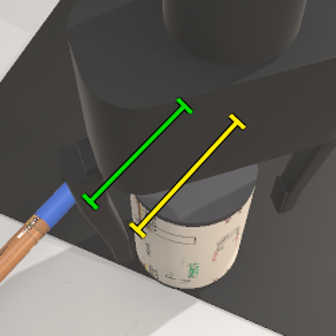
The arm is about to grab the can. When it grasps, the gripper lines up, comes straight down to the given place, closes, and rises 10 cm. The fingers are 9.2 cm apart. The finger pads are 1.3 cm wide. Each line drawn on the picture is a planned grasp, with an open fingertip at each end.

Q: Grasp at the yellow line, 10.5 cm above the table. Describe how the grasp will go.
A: It's held firmly, and lifts cleanly.
